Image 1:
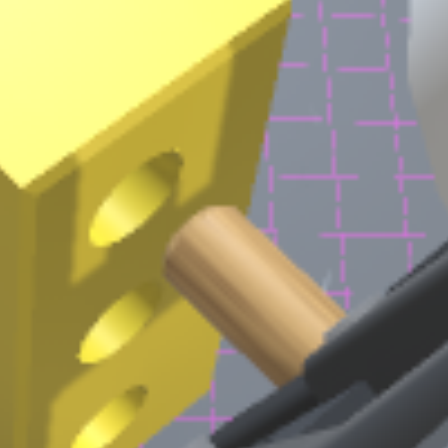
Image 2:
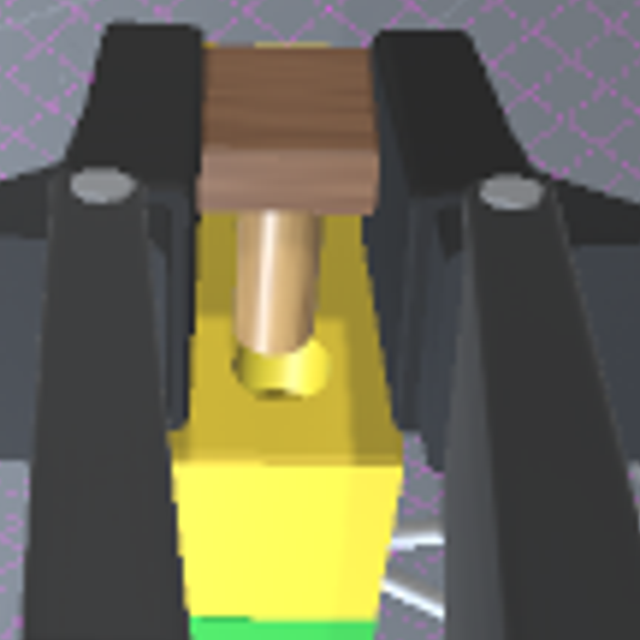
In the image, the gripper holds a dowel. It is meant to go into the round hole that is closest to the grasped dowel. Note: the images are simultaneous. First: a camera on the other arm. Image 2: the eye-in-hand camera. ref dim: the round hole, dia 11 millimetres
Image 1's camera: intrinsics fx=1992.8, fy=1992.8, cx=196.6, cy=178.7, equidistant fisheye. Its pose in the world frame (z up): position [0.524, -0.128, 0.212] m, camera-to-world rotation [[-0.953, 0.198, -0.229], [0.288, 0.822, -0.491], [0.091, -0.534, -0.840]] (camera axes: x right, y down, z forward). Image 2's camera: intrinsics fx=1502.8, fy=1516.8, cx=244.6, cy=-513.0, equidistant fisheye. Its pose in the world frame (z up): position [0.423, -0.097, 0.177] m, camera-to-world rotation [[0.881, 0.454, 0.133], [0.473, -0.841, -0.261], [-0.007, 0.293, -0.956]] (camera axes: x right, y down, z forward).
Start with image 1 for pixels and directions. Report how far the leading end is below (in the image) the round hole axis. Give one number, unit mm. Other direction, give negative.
-1.1

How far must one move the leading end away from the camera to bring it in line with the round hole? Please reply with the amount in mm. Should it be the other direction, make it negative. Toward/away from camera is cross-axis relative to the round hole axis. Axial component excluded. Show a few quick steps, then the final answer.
Image 1: leading end at (191, 234), round hole at (136, 198)
Image 2: leading end at (273, 332), round hole at (281, 365)
Let g be the gap along the axis, d the offset away from image 1's camera, and s the offset downward in image 1
s ≈ -1.1 mm
In image 1 it looks 5.5 mm out along the axis: 0.94 g + 0.35 d = 5.5
In image 2 it looks -1.1 mm across the axis (right is positive): -0.49 d + 0.87 s = -1.1
Solving: g = 5.7 mm, d = 0.3 mm
Answer: -0.3
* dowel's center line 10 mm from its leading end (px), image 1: (271, 311)
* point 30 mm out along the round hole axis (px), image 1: (380, 435)
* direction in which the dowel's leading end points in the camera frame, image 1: [-0.68, -0.65, 0.34]
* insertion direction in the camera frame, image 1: [-0.68, -0.65, 0.34]
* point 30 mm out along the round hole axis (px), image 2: (296, 175)
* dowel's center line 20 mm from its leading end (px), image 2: (282, 205)
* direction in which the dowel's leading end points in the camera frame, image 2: [-0.03, 0.96, 0.29]
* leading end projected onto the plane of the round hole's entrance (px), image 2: (271, 365)
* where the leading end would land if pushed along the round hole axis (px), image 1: (146, 191)
